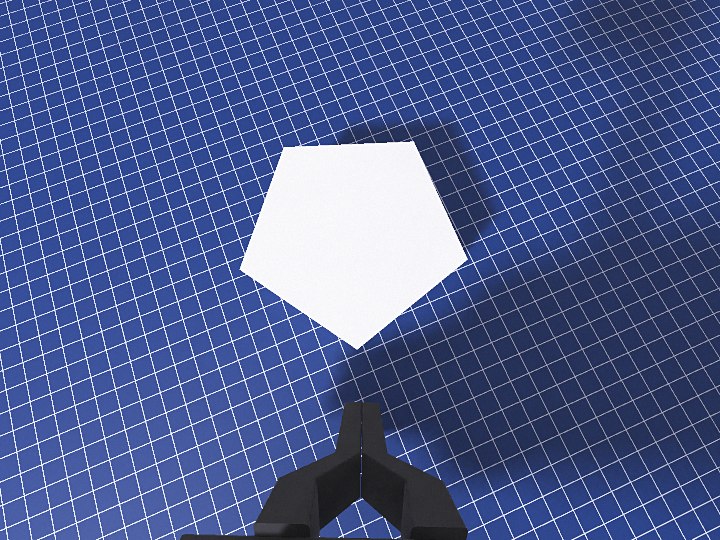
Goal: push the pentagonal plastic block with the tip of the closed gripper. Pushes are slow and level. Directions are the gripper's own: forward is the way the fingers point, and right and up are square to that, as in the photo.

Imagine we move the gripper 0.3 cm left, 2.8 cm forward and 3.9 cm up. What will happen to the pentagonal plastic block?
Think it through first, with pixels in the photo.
The push goes from [361, 424] to [355, 301].
In the photo, it goes mostly up.
The center of mass is at [353, 242].
The push's line passes through the center of mass.
Pushing up, through the center of mass, slides it with almost no turn.
Answer: It slides along with almost no turn.
